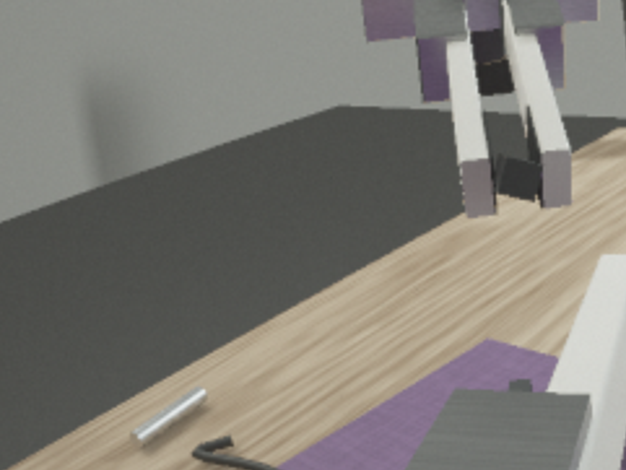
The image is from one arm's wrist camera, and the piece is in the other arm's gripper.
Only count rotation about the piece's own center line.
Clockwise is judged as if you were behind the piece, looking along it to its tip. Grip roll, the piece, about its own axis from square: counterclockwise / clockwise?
Counterclockwise
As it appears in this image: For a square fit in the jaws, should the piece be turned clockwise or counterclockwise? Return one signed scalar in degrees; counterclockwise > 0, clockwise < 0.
+20
